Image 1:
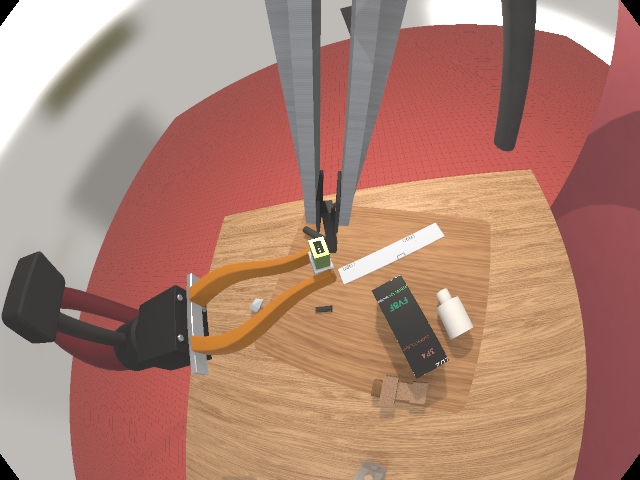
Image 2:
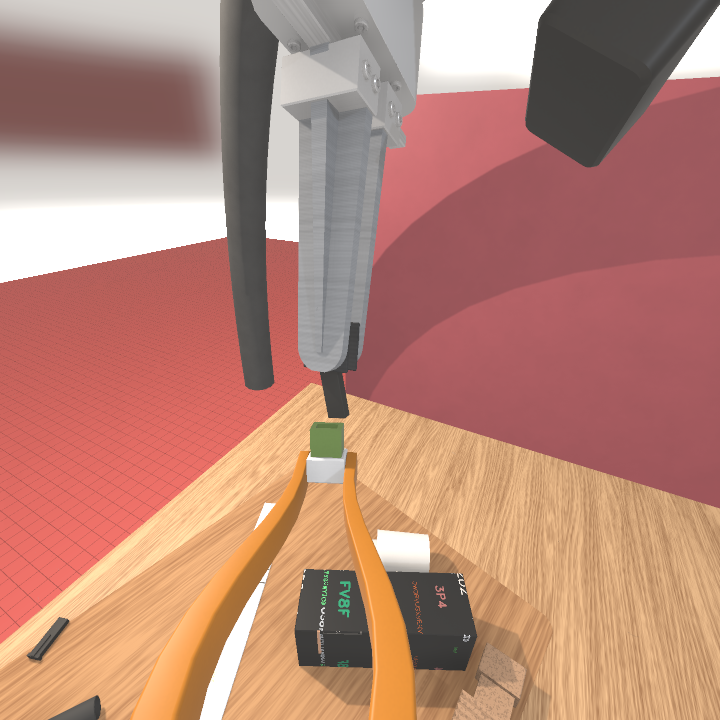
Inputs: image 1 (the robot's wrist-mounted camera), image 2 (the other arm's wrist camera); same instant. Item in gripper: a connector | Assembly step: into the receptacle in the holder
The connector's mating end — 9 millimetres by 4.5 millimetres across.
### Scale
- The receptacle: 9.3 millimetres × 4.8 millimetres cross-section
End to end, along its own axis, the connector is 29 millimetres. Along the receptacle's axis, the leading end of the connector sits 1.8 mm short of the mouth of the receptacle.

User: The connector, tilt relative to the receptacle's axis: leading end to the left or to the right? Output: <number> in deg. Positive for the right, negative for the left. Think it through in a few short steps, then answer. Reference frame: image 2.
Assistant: Leading end at [339, 416]
20 mm back along its center line: [331, 374]
If it were straight, that would be at [338, 373]
The difference has a component of 7.3 px to the left
At about 2.28 px/mm, that's 7.3 / 2.28 = 3.2 mm
Its rear end leans asin(3.2 / 20) = 9° that way, so its leading end points to the right
Answer: 9
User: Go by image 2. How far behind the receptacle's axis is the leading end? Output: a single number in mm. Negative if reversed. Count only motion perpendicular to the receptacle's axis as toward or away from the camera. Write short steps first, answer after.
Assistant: Image 2: leading end at [339, 416], receptacle at [327, 426]
Image 1: leading end at [333, 247], receptacle at [318, 247]
Let g be the gap along the axis, d the offset away from image 2's camera, and s the offset to the right in image 2
s ≈ 5.3 mm
In image 2 it looks 4.1 mm out along the axis: 0.93 g + 0.36 d - 0.01 s = 4.1
In image 1 it looks 8.0 mm across the axis (right is positive): 0.95 d + 0.32 s = 8.0
Solving: g = 1.9 mm, d = 6.6 mm
Answer: 6.6
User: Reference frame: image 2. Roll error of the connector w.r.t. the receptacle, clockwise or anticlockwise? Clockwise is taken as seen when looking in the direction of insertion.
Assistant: clockwise
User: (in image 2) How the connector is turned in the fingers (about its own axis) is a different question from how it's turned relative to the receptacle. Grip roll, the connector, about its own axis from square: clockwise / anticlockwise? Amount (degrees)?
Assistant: 1° clockwise
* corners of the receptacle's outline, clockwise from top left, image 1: [312, 242], [320, 240], [325, 252], [317, 254]
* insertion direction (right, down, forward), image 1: [0.08, 0.61, 0.79]
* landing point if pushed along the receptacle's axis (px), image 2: [339, 420]
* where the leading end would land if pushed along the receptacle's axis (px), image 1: [333, 249]
